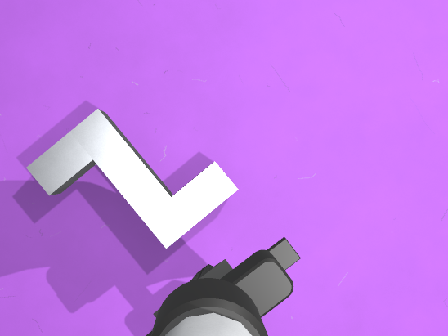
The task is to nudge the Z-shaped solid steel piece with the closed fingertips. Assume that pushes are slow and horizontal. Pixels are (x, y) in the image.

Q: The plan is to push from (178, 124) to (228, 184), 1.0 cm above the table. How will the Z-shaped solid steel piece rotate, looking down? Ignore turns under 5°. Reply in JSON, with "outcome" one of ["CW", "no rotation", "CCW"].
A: {"outcome": "CW"}
